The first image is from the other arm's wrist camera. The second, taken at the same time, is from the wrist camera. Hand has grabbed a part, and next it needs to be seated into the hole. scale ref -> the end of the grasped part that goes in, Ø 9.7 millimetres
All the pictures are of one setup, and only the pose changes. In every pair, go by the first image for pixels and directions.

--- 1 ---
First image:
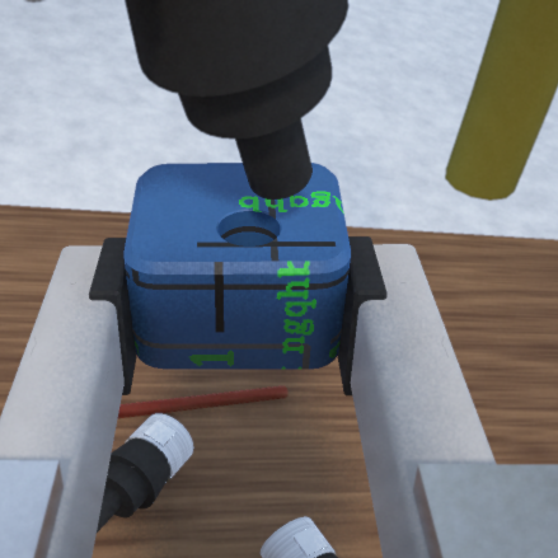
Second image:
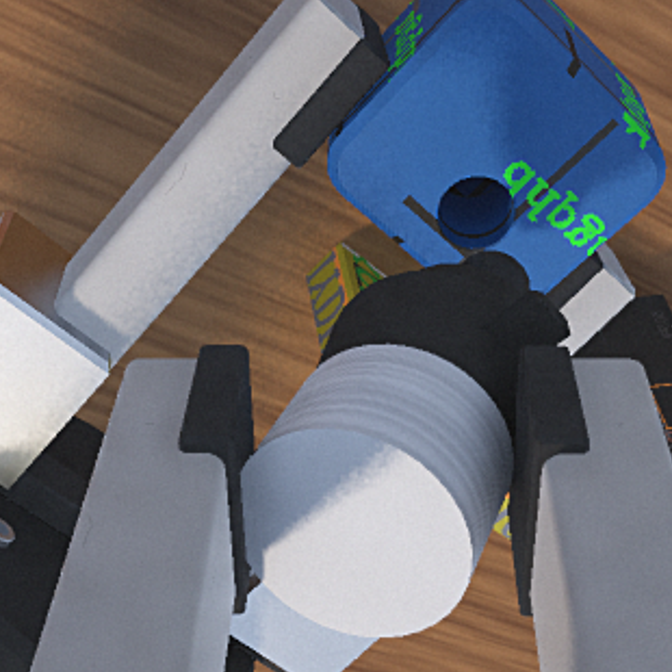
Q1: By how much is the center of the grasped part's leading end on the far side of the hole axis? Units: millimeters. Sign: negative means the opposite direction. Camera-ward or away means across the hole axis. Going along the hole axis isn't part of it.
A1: -1.9
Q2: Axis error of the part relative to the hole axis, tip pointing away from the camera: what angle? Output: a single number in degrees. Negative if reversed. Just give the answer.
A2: 11
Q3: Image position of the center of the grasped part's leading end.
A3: (281, 177)
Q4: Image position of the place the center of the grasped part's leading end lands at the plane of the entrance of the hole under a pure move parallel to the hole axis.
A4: (278, 234)

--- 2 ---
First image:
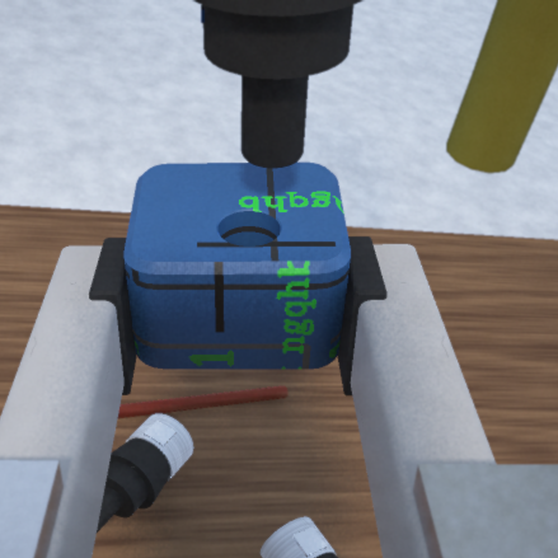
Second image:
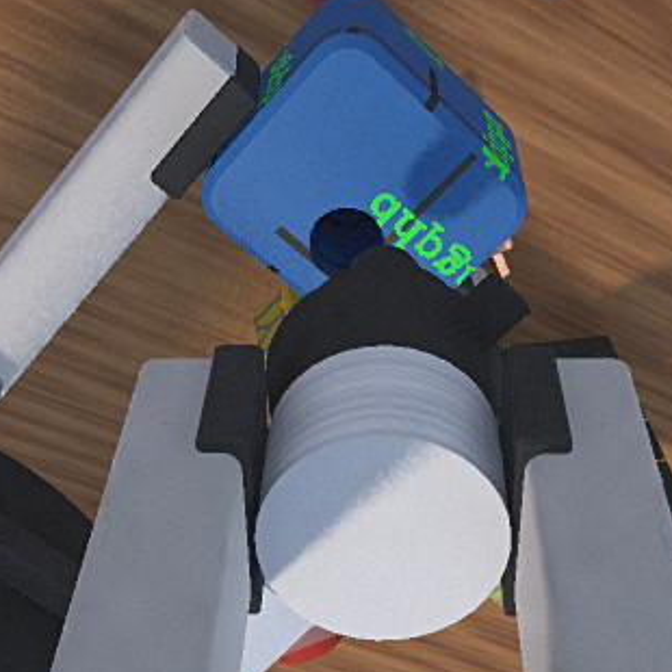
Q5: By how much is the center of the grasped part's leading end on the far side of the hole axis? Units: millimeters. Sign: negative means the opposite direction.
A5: 3.8
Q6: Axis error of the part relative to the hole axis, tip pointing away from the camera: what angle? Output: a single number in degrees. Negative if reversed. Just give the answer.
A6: 0
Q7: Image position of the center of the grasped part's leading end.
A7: (272, 153)
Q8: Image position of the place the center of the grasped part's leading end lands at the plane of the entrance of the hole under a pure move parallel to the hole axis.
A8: (270, 214)

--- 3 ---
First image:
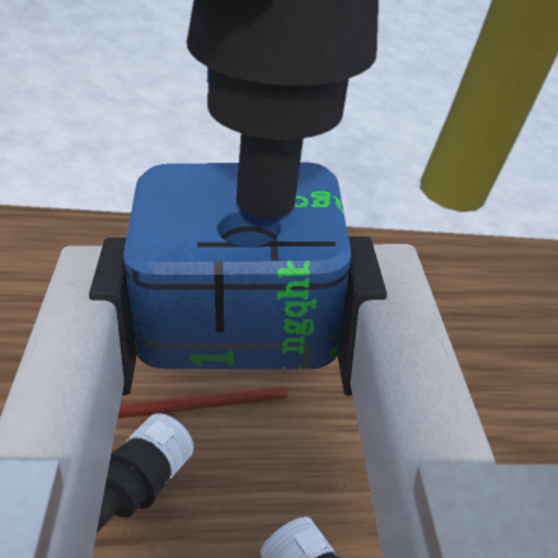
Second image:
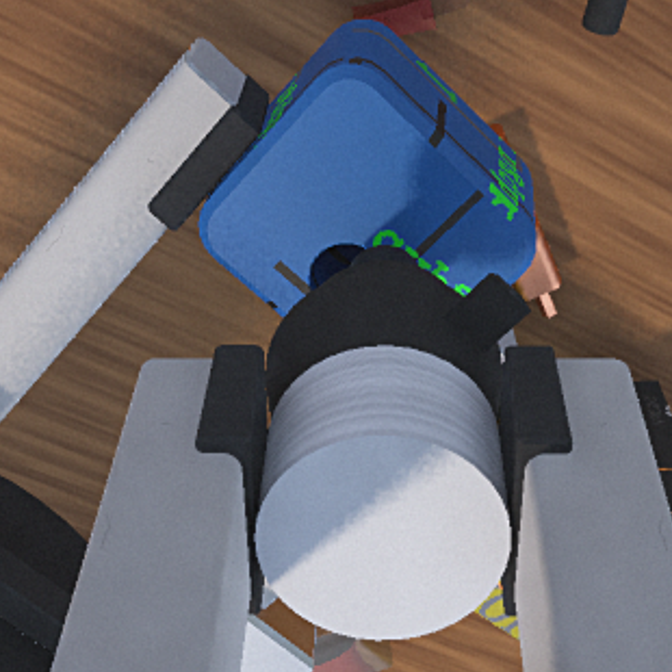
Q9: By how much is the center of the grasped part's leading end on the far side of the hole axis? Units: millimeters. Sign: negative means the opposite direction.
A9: 4.4
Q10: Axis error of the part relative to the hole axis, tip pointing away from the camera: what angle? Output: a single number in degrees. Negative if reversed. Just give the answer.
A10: -1
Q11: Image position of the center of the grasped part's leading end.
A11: (265, 203)
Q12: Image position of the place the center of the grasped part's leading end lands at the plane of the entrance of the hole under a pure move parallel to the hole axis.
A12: (265, 212)

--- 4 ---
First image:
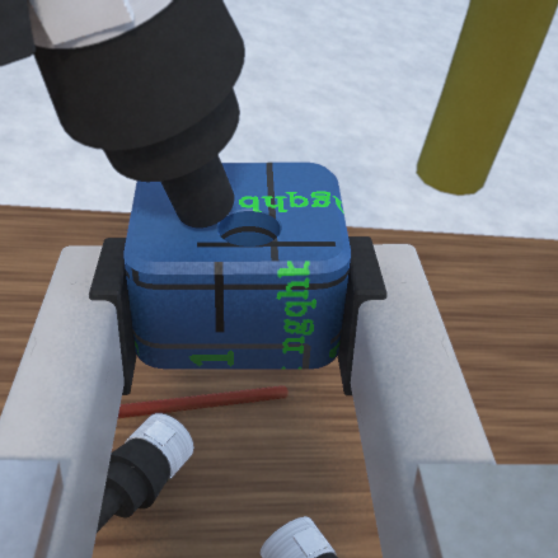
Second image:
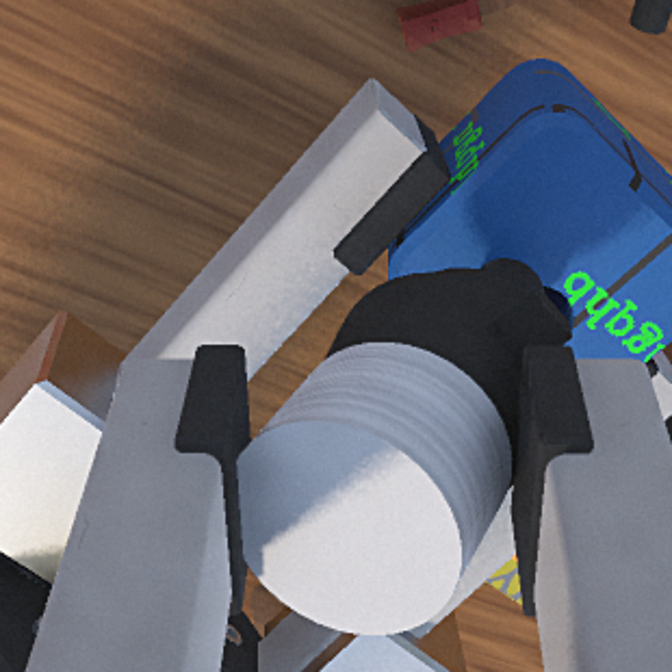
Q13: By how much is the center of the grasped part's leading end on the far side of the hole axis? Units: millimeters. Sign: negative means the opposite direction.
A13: 1.5
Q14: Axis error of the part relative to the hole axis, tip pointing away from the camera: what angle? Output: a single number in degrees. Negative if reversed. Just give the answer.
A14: 13
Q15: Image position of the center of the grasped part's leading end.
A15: (206, 206)
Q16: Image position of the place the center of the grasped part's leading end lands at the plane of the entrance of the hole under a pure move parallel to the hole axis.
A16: (206, 222)
